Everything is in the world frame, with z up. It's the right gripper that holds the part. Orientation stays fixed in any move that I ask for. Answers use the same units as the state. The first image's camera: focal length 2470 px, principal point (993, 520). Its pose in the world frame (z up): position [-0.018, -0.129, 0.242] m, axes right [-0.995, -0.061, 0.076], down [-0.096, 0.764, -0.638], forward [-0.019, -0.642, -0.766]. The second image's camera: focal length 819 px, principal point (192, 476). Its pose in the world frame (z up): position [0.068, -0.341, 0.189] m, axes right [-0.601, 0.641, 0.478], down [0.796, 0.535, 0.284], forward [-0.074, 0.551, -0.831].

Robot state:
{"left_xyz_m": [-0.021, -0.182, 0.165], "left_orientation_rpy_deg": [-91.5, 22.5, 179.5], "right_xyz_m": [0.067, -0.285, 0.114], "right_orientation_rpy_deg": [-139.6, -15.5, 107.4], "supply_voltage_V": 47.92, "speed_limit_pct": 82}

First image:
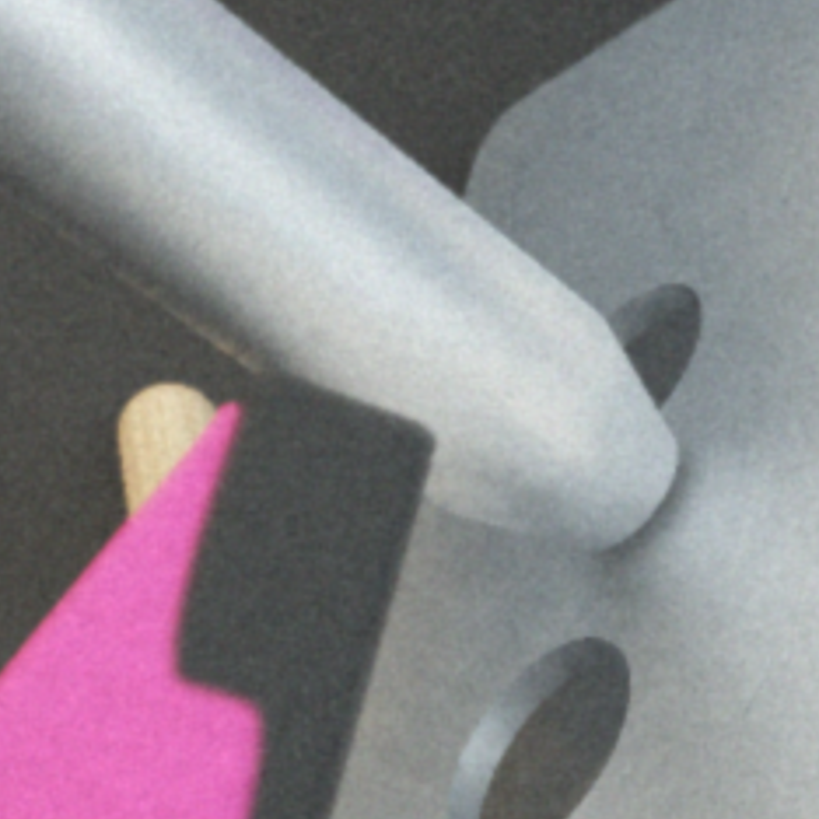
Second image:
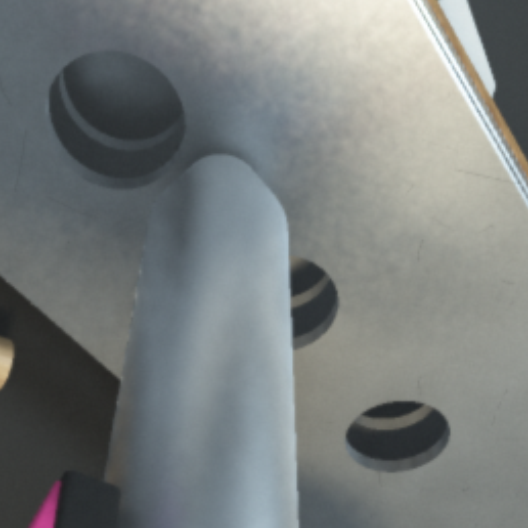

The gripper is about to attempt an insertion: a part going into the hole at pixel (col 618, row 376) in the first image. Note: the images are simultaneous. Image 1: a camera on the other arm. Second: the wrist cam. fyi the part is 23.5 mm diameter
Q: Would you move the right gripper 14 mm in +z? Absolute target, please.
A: [0.067, -0.285, 0.128]
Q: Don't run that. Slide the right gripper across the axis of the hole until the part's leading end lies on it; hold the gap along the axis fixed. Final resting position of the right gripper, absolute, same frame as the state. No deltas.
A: [0.072, -0.305, 0.109]
